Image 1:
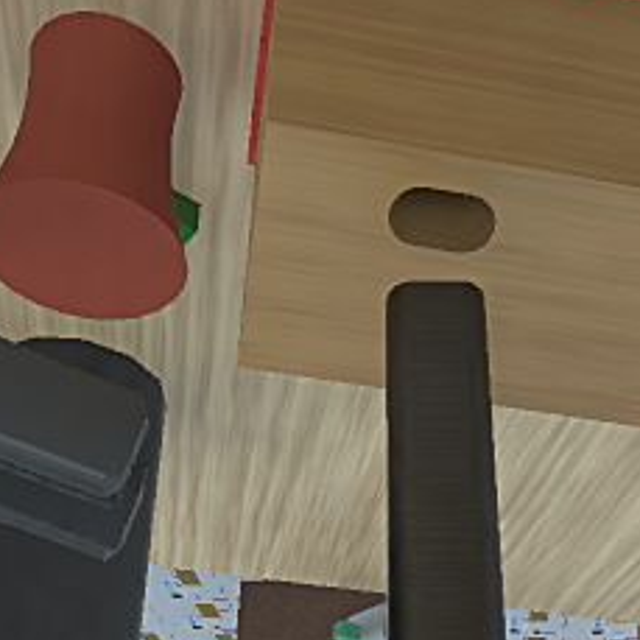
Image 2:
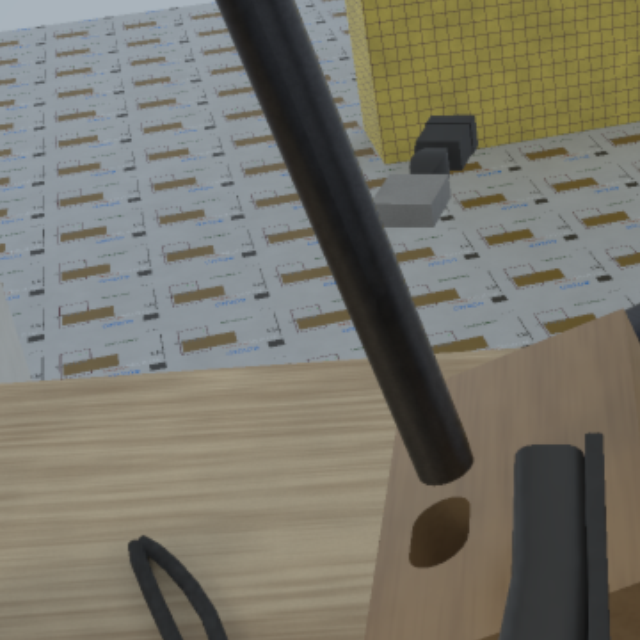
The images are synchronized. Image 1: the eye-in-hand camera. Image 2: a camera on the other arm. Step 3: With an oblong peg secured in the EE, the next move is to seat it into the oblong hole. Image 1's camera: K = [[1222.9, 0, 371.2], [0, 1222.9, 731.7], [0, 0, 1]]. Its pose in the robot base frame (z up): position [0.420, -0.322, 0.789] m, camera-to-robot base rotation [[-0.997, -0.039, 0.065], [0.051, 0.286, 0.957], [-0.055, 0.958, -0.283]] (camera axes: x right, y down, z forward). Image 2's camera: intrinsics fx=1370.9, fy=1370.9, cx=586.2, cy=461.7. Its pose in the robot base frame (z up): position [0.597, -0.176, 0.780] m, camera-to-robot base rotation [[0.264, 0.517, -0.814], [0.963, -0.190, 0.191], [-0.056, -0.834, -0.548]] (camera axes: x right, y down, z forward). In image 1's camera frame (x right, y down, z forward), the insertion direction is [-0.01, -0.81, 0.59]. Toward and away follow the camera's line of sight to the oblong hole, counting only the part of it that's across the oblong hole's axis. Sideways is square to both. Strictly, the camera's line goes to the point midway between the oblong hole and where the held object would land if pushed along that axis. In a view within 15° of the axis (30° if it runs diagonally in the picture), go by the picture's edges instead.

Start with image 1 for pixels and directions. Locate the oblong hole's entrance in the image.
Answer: (442, 220)
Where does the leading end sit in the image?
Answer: (435, 301)
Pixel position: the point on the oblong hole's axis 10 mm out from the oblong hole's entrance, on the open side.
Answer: (444, 257)
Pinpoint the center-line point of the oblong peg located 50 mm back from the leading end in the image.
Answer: (444, 558)
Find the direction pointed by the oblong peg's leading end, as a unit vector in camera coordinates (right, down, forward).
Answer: [0.00, -0.88, 0.48]
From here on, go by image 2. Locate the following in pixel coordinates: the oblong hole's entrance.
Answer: (439, 531)
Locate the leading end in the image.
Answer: (443, 458)
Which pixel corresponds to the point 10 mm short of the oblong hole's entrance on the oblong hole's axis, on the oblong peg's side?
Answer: (410, 482)
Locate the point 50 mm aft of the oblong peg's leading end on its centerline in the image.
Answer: (315, 145)
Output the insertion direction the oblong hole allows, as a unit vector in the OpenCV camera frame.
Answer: [0.39, 0.76, 0.52]
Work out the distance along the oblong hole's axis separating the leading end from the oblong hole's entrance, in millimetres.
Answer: 11.9 mm
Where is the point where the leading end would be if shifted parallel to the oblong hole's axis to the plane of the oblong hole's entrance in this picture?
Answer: (478, 517)
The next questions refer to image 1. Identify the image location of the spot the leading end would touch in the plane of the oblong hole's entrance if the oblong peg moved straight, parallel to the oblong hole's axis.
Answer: (432, 257)
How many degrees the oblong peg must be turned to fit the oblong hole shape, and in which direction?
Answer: 11° clockwise
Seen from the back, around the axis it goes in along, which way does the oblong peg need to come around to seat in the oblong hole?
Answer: Clockwise
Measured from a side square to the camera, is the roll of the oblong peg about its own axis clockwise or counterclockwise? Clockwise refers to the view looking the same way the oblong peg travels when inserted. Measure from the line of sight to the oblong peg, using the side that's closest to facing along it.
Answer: clockwise
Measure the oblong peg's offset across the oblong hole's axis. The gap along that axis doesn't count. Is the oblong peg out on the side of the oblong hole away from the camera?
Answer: Yes
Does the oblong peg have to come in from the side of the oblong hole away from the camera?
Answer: Yes
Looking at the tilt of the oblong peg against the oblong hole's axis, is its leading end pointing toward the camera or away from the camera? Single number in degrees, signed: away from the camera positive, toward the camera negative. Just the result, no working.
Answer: -7
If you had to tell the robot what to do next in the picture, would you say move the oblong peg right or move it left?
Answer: I'd say move it right.
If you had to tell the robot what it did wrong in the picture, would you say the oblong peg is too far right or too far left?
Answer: I'd say it's too far left.
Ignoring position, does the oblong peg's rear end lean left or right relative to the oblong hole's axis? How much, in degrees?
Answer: left, 1°
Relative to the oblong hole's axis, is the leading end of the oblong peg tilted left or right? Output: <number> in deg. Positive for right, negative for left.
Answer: 1
